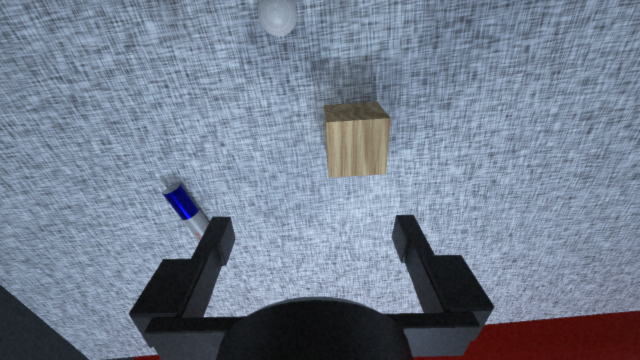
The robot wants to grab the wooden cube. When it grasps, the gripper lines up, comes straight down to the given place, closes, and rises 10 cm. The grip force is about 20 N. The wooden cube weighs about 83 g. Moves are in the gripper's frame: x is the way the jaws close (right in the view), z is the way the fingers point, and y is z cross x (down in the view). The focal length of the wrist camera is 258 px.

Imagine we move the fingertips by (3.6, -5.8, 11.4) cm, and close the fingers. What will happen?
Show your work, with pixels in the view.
Open fingertips: (298, 88) and (409, 89)
Their height above the table: 1.7 cm
Way in: clear.
Between the pads: nothing. They close 0.6 cm to the side of it.
Answer: The fingers miss it, and close on air.
